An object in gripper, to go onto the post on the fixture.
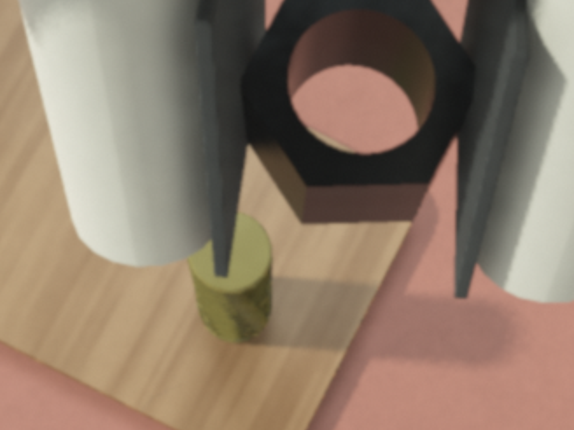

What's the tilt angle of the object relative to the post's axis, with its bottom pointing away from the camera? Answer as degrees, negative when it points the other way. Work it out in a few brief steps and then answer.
Bottom at (351,130)
10 mm back along its center line: (368,53)
If it were straight, that would be at (366,47)
The difference has a component of 6.2 px towards the camera
At about 16.73 px/mm, that's 6.2 / 16.73 = 0.4 mm
Its upper end leans asin(0.4 / 10) = 2° that way, so its bottom points away from the camera
Final answer: +2
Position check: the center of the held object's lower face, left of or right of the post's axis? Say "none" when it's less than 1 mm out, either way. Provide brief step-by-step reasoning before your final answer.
Bottom at (351,130), post at (229,250)
Gap along the axis ≈ 25.9 mm
Pushed straight on, it lands at (327,263)
Its miss has a component of 97.7 px right
Scale that way ≈ 10.98 px/mm
Offset = 97.7 / 10.98 = 8.9 mm
Final answer: right
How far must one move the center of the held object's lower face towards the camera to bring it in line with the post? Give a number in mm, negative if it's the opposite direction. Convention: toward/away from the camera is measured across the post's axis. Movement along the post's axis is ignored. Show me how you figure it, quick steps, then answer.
Bottom at (351,130), post at (229,250)
Gap along the axis ≈ 25.9 mm
Pushed straight on, it lands at (327,263)
Its miss has a component of 7.1 px towards the camera
Scale that way ≈ 10.61 px/mm
Offset = 7.1 / 10.61 = 0.7 mm
Final answer: -0.7
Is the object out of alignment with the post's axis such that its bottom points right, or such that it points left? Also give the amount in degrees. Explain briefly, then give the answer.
Bottom at (351,130)
10 mm back along its center line: (368,53)
If it were straight, that would be at (366,47)
The difference has a component of 1.4 px right
At about 17.62 px/mm, that's 1.4 / 17.62 = 0.1 mm
Its upper end leans asin(0.1 / 10) = 1° that way, so its bottom points left
Final answer: 1° left
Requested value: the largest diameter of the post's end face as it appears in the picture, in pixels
85
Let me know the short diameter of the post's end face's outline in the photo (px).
81
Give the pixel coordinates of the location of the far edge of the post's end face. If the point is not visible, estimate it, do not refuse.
(232,209)
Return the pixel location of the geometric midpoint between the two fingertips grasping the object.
(352,154)
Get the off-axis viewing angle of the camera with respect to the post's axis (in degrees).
20
